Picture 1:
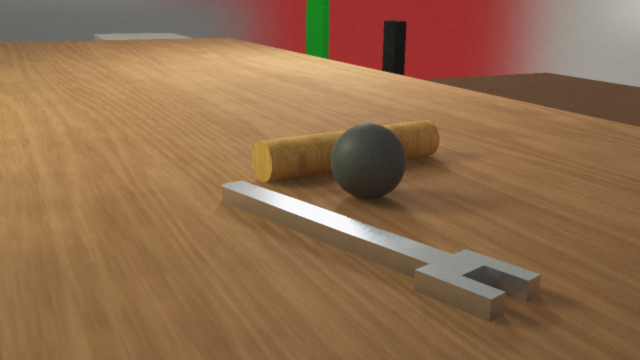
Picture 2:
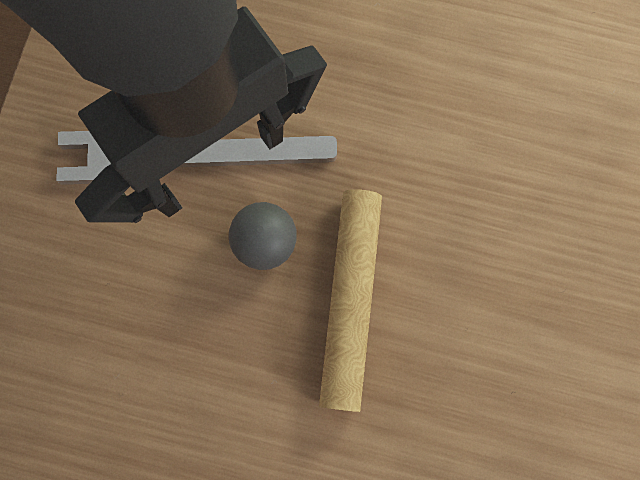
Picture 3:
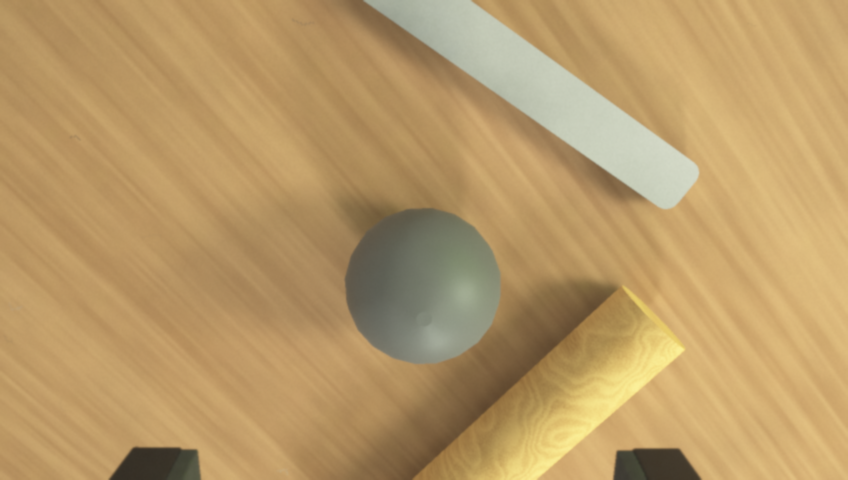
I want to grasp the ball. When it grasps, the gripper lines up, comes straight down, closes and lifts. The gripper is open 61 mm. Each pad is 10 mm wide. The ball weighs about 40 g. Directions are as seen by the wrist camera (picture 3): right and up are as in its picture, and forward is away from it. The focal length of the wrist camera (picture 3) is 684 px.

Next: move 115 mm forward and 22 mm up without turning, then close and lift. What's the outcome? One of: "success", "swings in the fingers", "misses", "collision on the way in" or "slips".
success

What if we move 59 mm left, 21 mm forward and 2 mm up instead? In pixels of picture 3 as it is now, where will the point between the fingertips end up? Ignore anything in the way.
(84, 426)

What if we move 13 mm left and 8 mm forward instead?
(327, 459)
